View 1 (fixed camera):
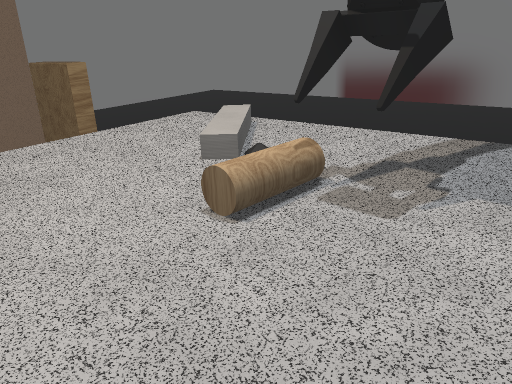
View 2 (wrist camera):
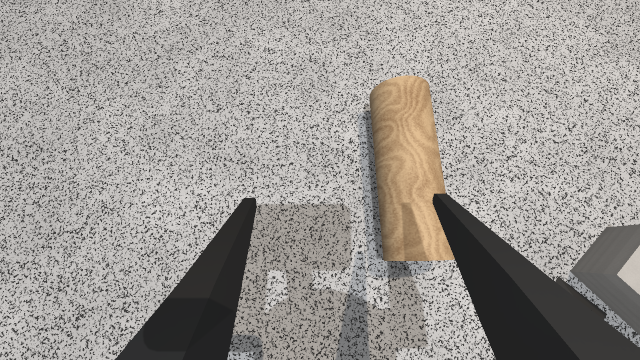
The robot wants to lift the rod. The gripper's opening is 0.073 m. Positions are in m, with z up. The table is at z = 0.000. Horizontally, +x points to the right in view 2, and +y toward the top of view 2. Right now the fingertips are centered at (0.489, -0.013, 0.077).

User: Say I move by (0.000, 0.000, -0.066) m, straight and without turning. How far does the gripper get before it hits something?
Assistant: About 0.037 m

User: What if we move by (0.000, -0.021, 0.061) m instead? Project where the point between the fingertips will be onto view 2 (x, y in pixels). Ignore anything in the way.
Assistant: (377, 250)

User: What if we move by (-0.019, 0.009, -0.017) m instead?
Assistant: (301, 188)
